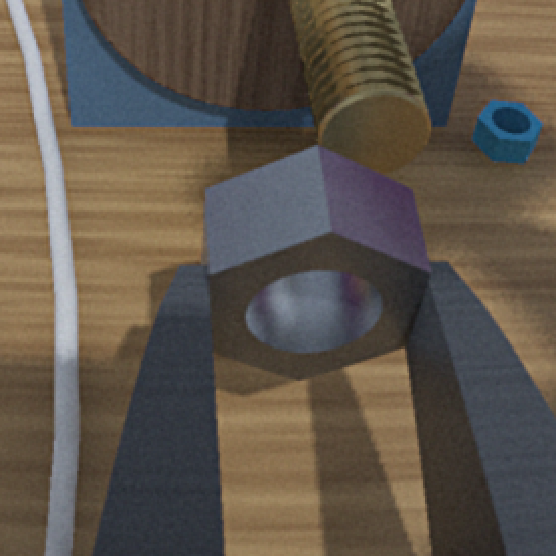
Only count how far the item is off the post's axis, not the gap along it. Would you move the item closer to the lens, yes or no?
Yes

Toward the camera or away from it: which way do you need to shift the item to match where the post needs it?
Toward

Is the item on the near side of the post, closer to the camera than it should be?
No

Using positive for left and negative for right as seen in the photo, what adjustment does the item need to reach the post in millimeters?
-11.5 mm

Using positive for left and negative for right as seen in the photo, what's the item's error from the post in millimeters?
+11.5 mm

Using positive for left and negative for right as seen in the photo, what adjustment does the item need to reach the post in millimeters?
-11.5 mm
